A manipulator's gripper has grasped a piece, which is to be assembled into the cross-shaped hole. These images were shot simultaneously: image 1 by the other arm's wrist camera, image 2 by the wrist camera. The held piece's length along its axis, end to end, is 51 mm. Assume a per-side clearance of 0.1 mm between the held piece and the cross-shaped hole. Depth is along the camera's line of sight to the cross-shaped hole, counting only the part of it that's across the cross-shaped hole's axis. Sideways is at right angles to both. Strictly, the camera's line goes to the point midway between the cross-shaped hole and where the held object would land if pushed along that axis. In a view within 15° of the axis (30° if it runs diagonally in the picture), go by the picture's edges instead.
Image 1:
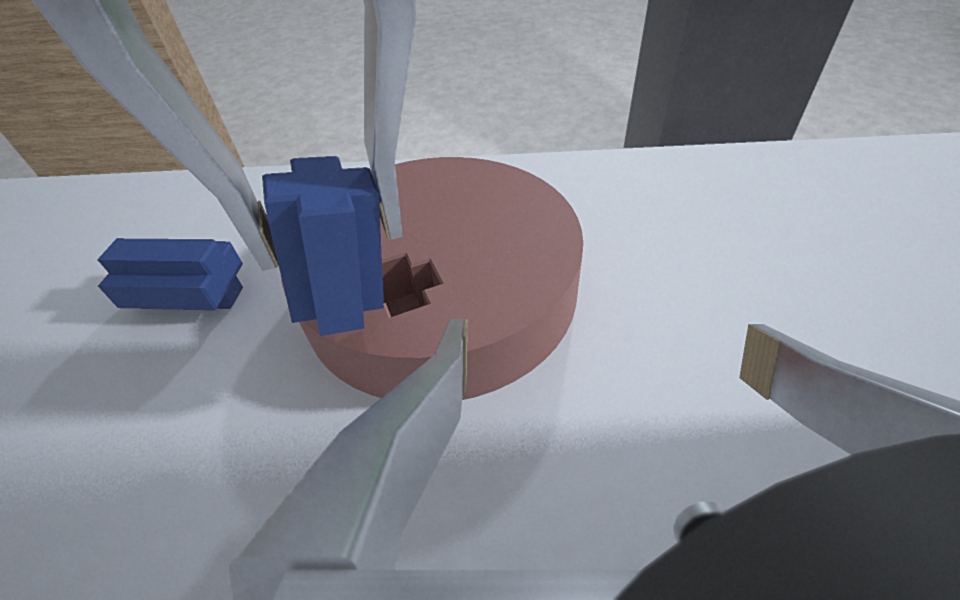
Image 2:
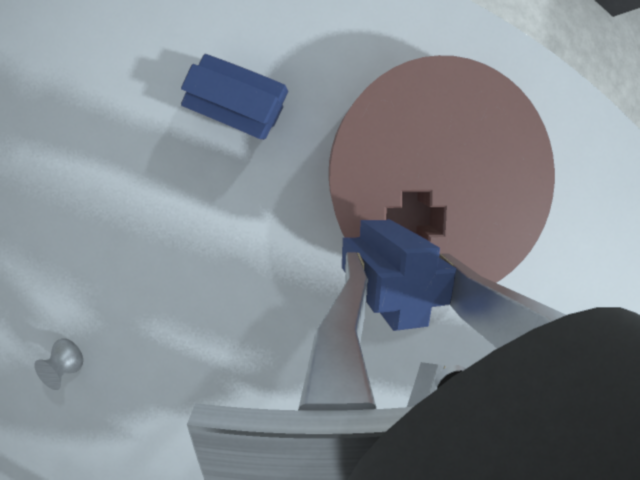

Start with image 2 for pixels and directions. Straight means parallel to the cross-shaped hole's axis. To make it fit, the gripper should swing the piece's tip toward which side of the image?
Right
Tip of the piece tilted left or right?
Left
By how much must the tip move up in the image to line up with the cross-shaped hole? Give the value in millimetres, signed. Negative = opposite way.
12.4
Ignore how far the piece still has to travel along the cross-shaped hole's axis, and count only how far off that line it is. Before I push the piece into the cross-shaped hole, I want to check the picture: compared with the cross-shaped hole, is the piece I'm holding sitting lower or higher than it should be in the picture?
lower
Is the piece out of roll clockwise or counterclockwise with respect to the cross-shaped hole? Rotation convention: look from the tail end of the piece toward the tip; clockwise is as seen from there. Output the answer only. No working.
clockwise
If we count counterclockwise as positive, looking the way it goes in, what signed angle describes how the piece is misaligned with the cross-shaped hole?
-3°
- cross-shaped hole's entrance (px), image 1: [398, 283]
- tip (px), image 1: [336, 303]
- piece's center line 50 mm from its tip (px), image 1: [320, 183]
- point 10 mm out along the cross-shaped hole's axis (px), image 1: [393, 265]
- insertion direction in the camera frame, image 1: [0.05, 0.67, 0.74]
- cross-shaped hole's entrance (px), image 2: [416, 222]
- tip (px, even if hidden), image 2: [372, 251]
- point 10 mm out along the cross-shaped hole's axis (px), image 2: [421, 226]
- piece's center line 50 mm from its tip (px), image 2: [417, 290]
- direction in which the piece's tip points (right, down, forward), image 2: [-0.18, -0.26, 0.95]
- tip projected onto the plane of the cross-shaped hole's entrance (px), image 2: [369, 245]
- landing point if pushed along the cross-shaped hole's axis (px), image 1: [344, 322]
